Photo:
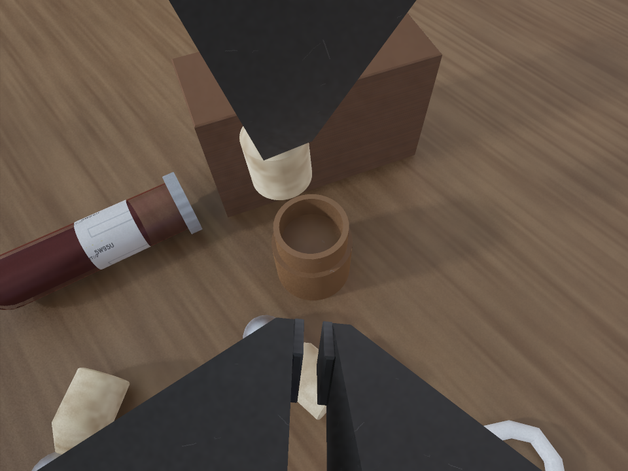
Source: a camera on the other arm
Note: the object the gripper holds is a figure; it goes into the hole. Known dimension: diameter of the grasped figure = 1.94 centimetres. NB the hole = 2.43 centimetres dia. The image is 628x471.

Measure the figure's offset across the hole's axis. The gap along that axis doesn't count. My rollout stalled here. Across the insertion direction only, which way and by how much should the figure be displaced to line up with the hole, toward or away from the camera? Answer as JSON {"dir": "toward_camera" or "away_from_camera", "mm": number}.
{"dir": "toward_camera", "mm": 2}

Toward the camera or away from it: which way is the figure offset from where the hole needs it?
Away

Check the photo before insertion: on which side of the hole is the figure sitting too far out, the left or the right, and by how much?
The left, 8 mm
